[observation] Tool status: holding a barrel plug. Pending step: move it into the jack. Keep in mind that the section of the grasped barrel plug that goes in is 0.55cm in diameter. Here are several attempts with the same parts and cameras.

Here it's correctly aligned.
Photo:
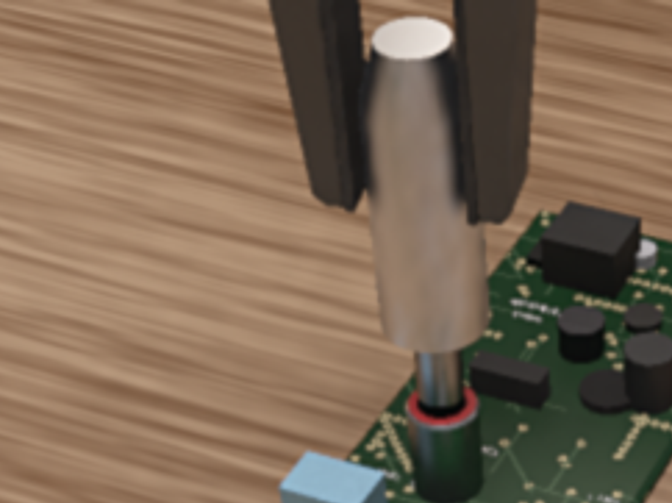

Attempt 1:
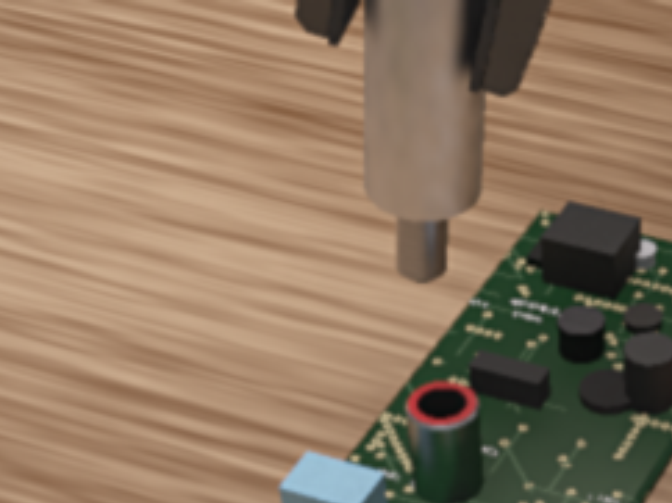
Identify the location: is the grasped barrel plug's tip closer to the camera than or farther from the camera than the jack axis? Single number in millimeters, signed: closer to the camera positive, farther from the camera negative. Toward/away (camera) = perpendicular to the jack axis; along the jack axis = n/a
3.9
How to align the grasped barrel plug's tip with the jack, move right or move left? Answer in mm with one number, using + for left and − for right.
-1.1
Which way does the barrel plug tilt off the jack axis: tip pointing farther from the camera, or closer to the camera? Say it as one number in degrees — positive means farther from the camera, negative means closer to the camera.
2
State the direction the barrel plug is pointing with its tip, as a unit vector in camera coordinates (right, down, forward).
[-0.06, 0.68, 0.73]

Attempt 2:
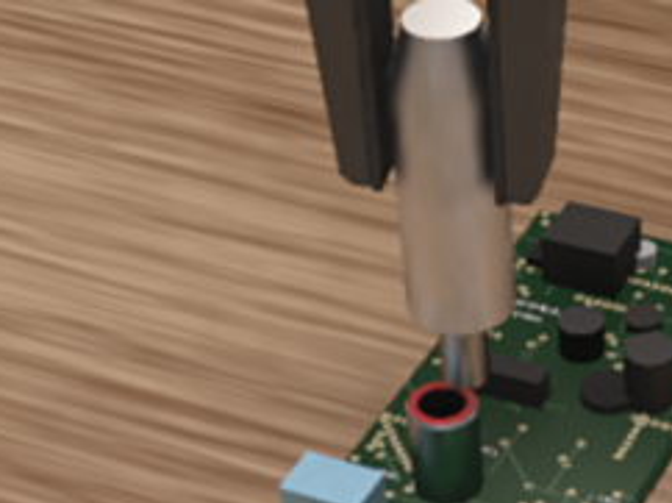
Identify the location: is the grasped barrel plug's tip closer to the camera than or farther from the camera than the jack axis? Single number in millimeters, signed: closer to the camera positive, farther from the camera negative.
-0.9
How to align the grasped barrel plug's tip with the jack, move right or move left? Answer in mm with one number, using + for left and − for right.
3.1
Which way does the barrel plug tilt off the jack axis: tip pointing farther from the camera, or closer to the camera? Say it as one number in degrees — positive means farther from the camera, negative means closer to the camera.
0
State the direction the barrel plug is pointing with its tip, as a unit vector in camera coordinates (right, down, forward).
[0.03, 0.70, 0.72]
